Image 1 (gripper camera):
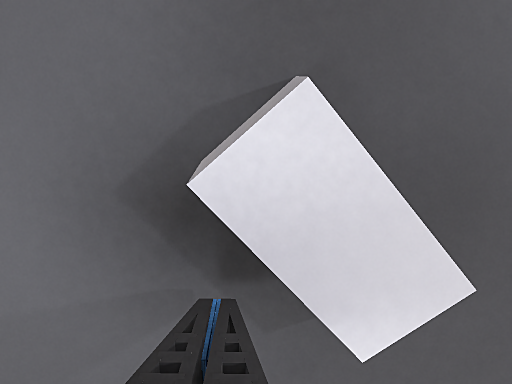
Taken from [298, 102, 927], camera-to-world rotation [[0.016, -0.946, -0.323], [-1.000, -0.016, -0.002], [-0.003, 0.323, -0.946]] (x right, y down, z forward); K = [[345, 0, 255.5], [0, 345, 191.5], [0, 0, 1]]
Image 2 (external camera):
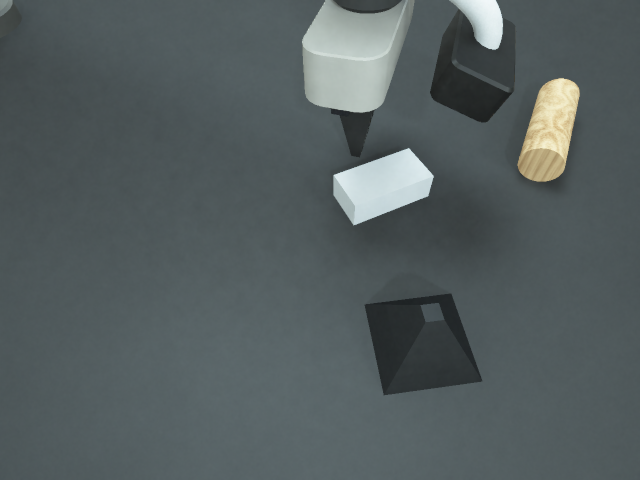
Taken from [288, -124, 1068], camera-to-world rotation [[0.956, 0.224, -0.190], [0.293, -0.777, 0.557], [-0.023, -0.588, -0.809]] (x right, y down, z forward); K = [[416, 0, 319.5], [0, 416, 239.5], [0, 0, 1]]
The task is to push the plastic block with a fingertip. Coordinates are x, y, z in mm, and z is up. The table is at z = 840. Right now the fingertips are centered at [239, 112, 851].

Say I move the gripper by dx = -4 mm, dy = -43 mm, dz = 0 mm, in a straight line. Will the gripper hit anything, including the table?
Yes.

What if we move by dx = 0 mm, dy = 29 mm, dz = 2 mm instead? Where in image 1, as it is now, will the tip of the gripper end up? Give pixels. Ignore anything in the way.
[105, 313]

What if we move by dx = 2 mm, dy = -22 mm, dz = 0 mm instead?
[302, 303]
